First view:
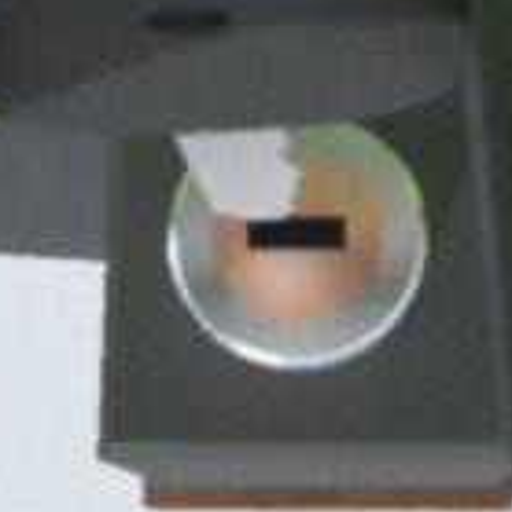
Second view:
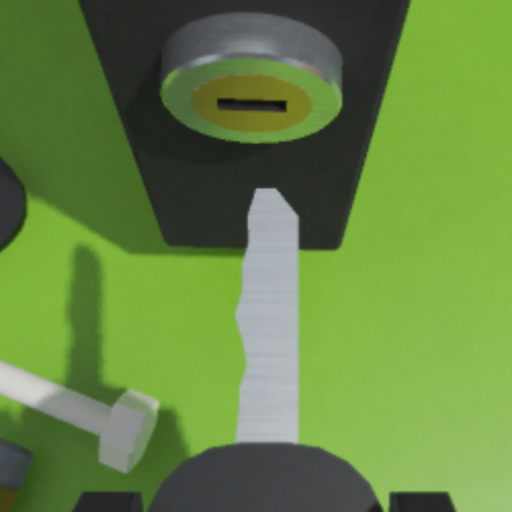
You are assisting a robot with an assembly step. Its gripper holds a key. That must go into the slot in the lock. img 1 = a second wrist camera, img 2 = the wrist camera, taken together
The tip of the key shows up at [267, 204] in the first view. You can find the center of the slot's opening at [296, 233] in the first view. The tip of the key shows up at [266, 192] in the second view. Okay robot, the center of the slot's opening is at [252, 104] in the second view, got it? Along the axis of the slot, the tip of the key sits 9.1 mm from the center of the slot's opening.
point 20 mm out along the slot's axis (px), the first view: [281, 178]
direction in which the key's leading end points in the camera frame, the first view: [0.06, 0.35, 0.93]
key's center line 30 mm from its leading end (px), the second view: [266, 474]
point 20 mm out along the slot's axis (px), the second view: [249, 292]
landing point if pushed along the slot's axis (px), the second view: [267, 107]
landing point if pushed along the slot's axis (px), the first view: [274, 227]

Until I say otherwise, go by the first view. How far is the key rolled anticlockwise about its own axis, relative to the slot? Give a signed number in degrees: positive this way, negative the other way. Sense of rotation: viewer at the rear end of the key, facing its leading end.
2.9

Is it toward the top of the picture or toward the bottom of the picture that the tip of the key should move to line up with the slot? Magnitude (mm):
down, 0.5 mm

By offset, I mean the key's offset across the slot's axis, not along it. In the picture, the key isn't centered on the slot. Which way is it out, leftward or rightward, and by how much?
Leftward, 1.6 mm

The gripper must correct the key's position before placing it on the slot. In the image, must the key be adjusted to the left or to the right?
To the right

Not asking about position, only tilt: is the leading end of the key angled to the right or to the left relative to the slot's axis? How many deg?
right, 0.7 degrees
